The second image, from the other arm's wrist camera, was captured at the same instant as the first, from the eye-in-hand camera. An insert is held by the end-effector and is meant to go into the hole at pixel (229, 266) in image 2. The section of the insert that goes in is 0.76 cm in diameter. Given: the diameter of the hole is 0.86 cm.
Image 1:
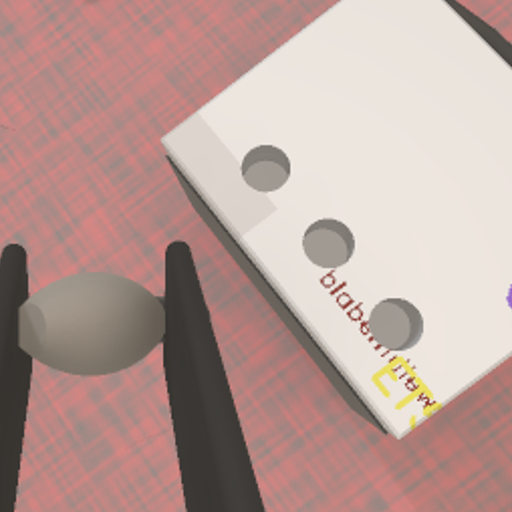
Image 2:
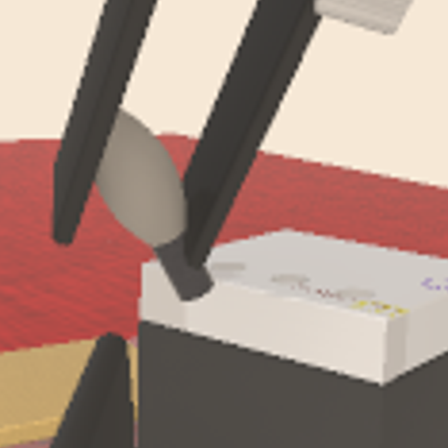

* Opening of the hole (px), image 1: [265, 168]
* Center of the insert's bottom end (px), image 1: [192, 317]
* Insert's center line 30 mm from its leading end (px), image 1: [75, 324]
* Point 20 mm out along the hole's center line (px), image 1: [265, 138]
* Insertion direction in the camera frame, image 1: [0.19, 0.21, 0.96]
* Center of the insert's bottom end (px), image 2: [197, 291]
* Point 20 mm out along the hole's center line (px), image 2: [231, 178]
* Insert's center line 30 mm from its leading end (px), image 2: [126, 158]
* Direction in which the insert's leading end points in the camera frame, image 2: [0.38, 0.83, 0.41]
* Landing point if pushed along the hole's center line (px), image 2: [196, 300]
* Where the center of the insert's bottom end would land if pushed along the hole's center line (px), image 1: [193, 318]
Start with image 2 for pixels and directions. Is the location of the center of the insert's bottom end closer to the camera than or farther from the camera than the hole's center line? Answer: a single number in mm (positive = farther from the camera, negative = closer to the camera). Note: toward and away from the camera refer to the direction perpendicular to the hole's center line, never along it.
-28.7
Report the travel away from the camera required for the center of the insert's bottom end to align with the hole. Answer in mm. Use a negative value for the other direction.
28.7
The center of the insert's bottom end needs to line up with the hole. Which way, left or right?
Right
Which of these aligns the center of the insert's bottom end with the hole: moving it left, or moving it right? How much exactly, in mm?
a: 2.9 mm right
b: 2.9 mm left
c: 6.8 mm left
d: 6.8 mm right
d
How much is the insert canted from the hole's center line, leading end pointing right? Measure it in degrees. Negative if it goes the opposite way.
26
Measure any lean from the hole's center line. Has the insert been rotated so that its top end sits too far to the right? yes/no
no
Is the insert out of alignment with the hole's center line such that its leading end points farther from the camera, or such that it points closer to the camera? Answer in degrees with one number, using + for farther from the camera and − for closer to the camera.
11
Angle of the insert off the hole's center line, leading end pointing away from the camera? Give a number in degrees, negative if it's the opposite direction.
11
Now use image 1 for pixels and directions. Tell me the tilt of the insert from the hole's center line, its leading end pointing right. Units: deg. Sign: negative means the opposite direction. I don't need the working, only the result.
28
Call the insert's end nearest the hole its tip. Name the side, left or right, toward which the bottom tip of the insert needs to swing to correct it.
left
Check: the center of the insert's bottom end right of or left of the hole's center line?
Left
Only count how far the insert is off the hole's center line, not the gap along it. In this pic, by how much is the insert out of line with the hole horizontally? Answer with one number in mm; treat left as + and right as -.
+13.4 mm
